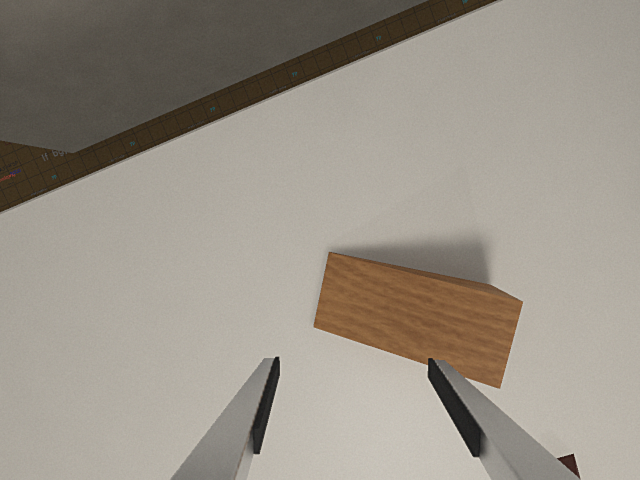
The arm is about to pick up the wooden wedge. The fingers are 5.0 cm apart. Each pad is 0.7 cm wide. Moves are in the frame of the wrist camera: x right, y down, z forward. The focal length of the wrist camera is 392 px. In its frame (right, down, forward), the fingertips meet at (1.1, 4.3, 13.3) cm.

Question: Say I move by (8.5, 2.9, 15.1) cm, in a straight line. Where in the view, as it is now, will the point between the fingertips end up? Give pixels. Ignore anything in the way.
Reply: (452, 339)

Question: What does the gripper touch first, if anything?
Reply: The wooden wedge

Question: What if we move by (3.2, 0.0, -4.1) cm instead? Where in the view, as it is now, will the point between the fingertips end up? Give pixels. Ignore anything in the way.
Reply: (505, 422)

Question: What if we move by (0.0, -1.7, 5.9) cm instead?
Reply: (343, 291)

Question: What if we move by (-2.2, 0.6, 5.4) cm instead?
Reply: (297, 341)

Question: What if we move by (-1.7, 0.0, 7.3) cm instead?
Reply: (309, 321)
